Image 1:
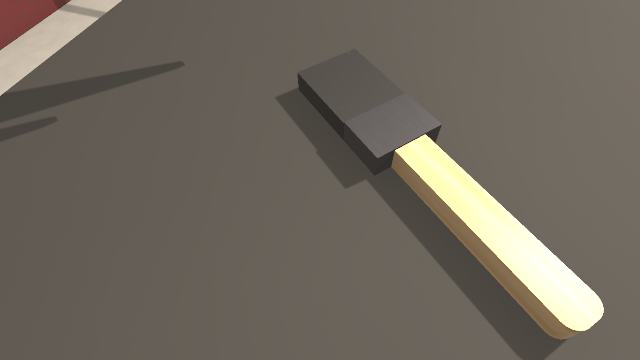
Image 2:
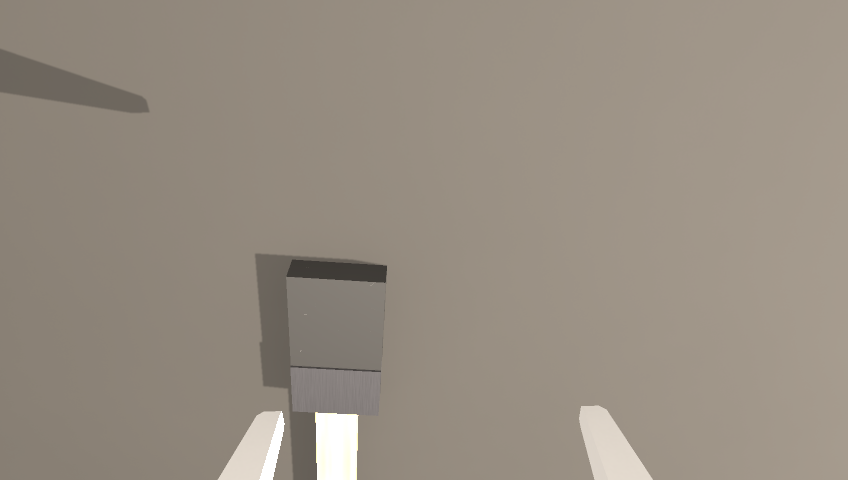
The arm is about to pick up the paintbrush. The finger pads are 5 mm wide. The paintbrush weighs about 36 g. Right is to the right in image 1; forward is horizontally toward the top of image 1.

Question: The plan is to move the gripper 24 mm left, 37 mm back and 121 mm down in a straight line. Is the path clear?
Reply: No.
